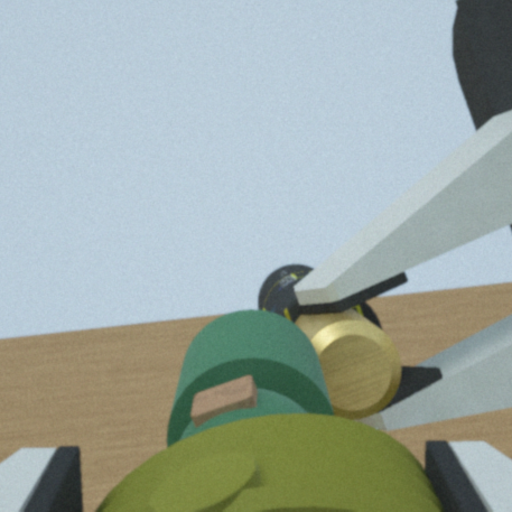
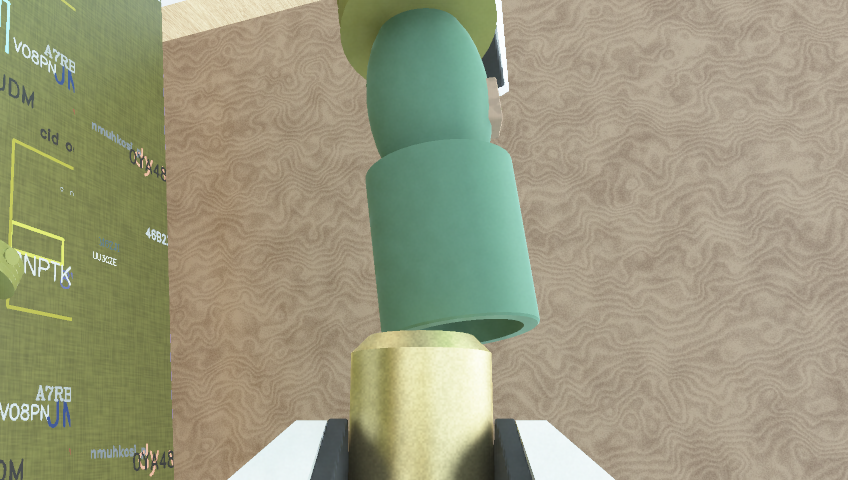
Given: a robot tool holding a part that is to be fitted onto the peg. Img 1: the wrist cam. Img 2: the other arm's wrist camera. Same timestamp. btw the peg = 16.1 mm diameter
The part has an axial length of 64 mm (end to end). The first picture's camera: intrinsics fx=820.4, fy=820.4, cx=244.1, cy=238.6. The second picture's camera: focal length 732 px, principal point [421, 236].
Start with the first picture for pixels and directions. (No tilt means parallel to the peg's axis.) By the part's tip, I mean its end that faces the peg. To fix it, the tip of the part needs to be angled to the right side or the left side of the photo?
It needs to be angled to the left side.

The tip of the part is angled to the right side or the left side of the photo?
It is angled to the right side.

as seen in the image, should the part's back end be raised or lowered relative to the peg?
it should be raised.

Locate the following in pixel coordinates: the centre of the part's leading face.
[251, 376]

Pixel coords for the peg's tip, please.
[353, 372]

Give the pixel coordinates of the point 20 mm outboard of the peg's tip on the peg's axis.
[376, 401]

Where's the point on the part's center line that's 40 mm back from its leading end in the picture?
[253, 501]

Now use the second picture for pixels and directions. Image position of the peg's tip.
[421, 336]

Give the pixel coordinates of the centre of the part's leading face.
[461, 334]

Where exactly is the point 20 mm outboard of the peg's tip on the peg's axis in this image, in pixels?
[421, 173]

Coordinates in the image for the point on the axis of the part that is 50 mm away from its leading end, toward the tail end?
[417, 24]

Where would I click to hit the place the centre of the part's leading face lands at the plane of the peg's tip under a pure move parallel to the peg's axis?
[461, 350]

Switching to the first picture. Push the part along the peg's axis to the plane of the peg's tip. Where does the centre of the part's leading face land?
[250, 373]
